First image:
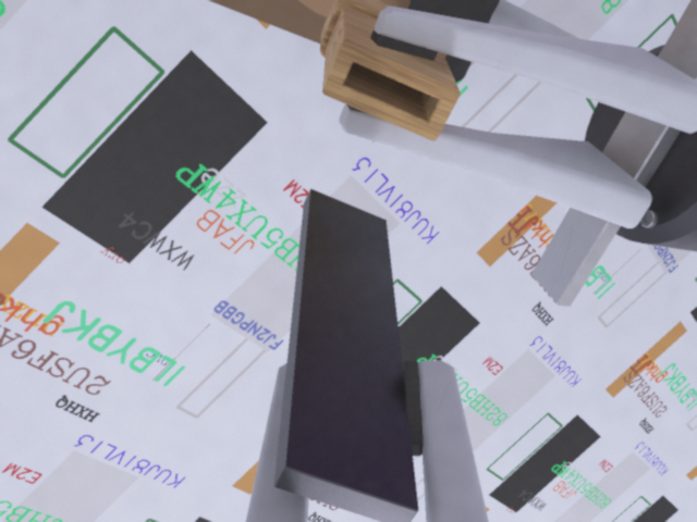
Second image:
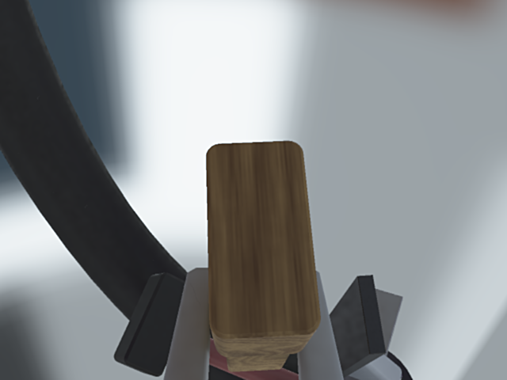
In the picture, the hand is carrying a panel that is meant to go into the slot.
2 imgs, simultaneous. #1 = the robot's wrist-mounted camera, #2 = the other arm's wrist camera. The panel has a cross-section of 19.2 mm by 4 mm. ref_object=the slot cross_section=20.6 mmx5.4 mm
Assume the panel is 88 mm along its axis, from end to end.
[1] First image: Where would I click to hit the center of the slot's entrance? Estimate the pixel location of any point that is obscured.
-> [391, 92]
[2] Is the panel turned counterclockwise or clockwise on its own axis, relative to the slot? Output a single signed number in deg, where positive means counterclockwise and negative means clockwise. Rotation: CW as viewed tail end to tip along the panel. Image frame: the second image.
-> -1
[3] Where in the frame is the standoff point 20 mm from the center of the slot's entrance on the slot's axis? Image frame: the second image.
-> [250, 325]
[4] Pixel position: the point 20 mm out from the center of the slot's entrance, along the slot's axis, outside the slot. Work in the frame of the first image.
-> [397, 123]
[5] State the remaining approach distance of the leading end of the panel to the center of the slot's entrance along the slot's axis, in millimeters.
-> 2 mm
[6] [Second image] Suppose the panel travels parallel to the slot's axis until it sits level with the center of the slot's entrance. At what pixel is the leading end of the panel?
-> [373, 311]
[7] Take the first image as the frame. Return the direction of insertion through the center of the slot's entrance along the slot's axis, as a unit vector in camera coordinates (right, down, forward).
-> [-0.01, -0.49, 0.87]
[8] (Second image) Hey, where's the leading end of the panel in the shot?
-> [371, 313]
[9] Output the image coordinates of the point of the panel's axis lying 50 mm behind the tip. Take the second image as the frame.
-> [338, 344]
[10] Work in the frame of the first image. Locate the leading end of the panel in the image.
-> [345, 211]
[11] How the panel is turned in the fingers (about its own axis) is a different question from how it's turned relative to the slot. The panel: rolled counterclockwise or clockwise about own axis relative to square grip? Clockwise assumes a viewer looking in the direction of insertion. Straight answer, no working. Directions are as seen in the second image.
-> Clockwise
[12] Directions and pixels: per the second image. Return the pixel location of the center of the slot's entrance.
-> [252, 310]
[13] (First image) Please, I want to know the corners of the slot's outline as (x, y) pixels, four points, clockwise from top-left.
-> [353, 62], [439, 100], [428, 122], [342, 85]
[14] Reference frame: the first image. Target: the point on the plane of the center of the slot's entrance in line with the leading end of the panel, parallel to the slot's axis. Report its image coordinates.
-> [345, 207]
